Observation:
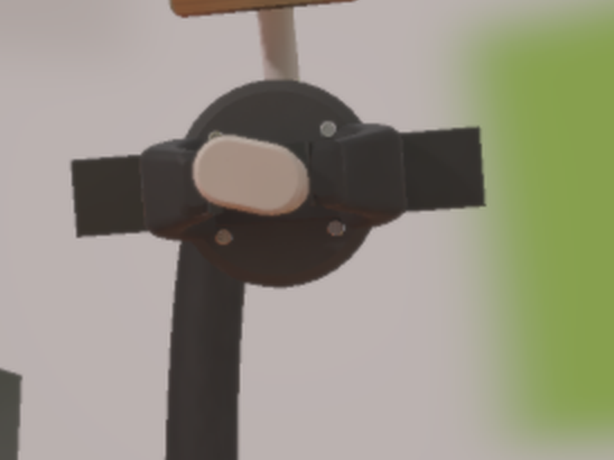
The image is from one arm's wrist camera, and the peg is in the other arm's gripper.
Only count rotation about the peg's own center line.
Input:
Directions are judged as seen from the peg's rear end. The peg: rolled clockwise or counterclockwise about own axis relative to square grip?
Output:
counterclockwise
